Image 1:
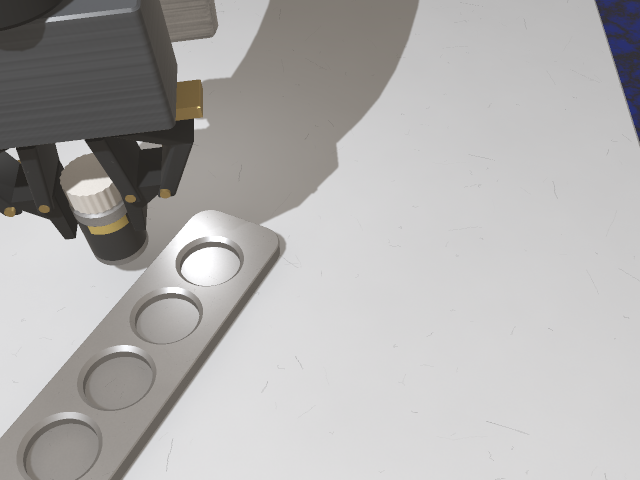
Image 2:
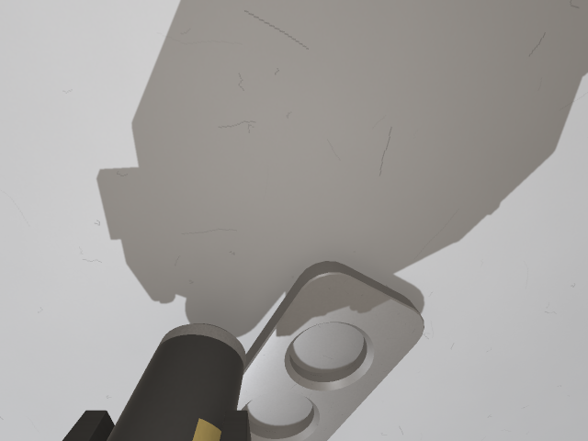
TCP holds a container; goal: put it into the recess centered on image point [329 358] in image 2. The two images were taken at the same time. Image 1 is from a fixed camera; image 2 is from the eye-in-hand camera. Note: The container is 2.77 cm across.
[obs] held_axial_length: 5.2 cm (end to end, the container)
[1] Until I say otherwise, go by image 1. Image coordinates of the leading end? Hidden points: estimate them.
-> [121, 245]
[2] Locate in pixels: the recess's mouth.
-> [209, 260]
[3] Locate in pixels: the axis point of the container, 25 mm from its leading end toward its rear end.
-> [107, 212]
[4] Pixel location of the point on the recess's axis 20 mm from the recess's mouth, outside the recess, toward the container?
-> [204, 231]
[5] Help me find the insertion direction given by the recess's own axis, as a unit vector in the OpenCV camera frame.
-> [0.01, 0.69, 0.72]
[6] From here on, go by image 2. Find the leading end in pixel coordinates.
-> [205, 349]
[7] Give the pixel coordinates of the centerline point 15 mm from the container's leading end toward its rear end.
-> [188, 396]
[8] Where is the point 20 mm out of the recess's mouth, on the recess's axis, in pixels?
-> [343, 414]
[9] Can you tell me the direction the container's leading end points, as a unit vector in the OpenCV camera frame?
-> [0.00, -0.43, 0.90]
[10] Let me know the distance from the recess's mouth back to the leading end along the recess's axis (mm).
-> 3.3
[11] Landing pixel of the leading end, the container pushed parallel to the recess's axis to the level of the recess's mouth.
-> [207, 341]
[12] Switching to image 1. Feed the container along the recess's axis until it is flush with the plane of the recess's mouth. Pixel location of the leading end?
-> [123, 249]
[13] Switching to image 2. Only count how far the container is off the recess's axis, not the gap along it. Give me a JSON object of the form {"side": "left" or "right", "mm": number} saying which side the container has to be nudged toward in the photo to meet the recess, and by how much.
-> {"side": "right", "mm": 43.5}
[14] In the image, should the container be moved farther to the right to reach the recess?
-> Yes
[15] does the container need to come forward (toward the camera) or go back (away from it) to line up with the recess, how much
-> back, 9.4 mm
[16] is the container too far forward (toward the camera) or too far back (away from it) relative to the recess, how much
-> too far forward, 9.4 mm
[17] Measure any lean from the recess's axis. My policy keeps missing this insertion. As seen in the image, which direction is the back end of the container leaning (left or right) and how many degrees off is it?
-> Left, 4 degrees
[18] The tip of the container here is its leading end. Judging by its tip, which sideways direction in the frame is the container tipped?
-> Right
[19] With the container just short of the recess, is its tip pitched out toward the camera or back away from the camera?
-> Out toward the camera
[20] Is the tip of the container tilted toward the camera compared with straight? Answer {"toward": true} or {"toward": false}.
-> {"toward": true}
